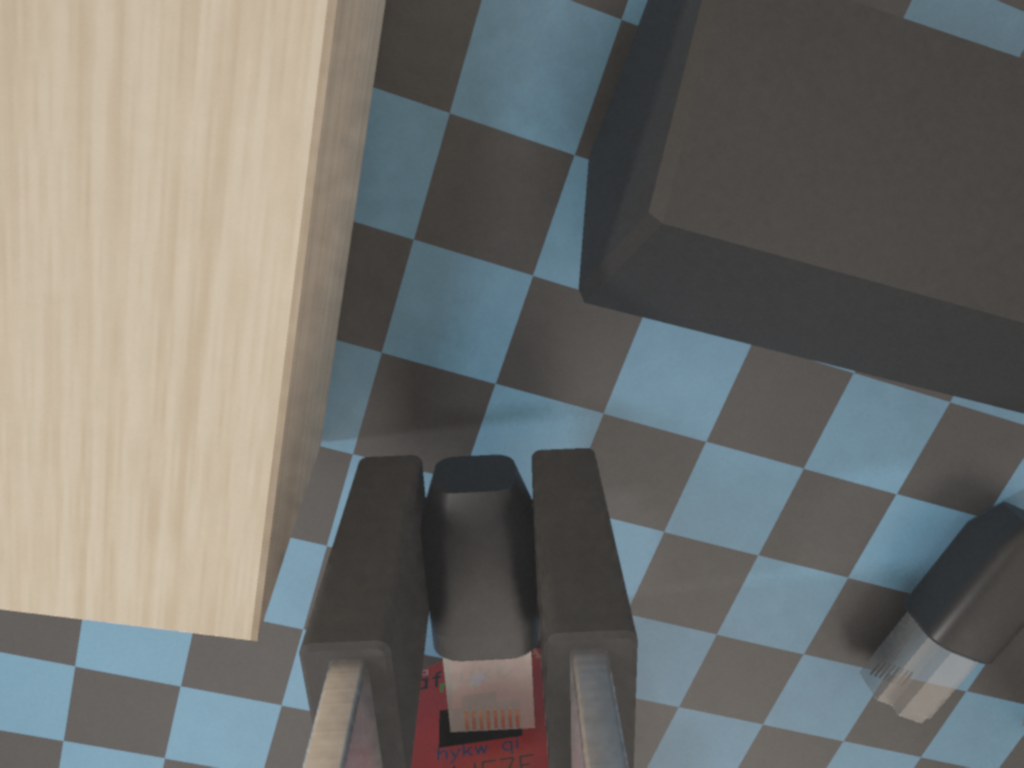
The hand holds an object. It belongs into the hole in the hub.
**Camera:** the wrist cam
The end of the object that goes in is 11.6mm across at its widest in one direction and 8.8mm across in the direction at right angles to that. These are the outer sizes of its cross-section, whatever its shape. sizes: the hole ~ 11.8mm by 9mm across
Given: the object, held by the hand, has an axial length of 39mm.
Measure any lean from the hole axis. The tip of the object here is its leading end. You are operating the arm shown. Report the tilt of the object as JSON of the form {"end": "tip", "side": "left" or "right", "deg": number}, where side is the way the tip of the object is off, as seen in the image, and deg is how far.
{"end": "tip", "side": "left", "deg": 4}
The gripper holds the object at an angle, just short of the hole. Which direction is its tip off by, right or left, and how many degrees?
Left, 4 degrees
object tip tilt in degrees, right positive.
-4
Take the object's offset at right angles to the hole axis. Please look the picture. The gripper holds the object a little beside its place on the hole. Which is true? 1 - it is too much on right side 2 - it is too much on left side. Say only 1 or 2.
1
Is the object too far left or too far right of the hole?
right
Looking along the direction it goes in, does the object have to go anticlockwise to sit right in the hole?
Yes
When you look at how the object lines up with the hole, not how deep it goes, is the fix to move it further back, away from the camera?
Yes
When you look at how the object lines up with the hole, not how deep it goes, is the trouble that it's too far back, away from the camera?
No
